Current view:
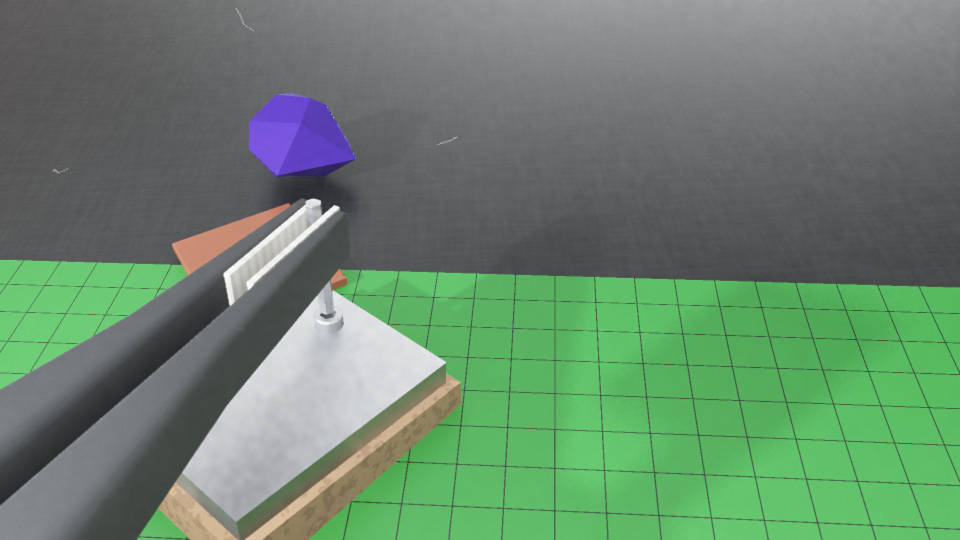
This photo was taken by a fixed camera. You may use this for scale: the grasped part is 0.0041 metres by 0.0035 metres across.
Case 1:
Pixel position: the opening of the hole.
(328, 313)
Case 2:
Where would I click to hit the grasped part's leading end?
(327, 310)
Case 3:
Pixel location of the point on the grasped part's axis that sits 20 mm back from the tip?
(318, 245)
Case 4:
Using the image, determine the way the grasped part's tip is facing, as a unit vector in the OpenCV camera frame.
[0.00, 0.81, 0.58]
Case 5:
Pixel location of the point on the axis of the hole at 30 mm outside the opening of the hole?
(318, 216)
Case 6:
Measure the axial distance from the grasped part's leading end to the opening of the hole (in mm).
1
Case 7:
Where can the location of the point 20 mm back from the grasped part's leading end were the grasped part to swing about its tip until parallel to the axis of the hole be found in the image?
(320, 247)
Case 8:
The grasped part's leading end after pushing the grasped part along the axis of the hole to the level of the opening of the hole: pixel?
(327, 313)
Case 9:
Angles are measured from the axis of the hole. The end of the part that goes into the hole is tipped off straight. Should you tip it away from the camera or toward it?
away
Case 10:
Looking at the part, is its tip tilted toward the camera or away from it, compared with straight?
toward
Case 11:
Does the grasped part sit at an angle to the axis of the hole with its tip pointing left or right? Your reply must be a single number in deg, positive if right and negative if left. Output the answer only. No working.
1
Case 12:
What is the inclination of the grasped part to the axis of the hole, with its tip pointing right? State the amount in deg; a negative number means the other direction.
1
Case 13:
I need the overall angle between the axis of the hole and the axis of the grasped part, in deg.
3
